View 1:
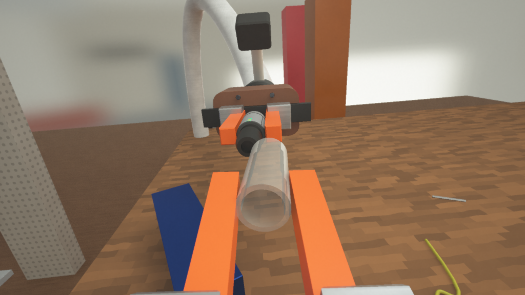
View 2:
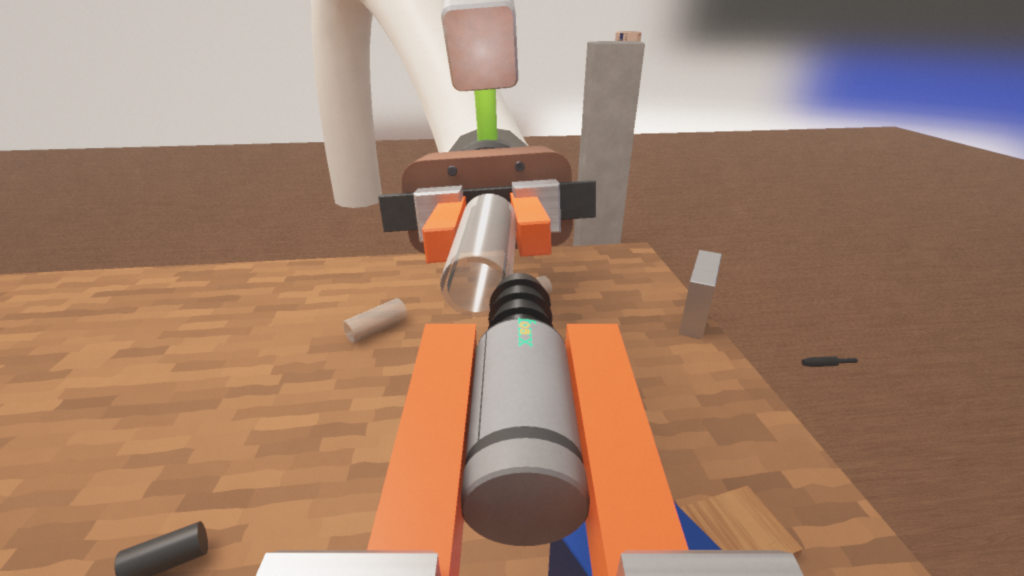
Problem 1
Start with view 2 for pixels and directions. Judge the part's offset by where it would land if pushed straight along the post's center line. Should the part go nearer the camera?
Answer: Yes
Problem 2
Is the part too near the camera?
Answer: No
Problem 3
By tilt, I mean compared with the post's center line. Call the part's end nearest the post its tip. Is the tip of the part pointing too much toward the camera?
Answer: Yes
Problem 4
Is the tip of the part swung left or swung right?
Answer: It's swung left.
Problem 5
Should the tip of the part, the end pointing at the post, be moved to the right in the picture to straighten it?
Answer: Yes
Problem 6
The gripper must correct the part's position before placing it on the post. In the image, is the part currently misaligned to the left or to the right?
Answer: To the left
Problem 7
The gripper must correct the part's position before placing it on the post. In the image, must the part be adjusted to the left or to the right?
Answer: To the right
